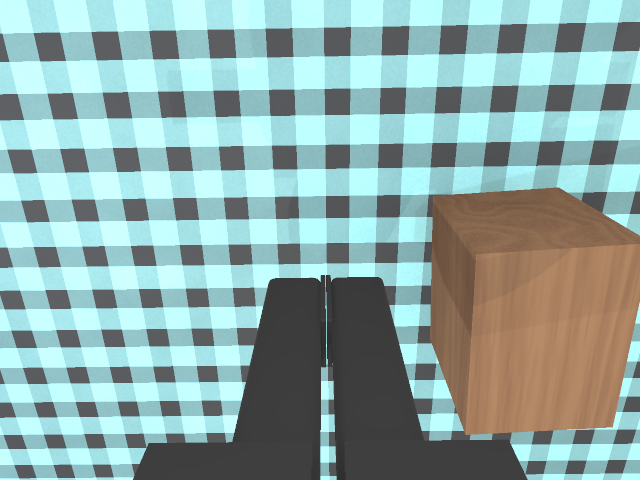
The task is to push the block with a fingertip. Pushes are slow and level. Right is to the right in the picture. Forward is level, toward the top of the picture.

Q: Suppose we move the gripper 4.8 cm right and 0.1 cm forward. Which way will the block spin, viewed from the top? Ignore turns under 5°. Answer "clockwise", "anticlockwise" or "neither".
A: clockwise
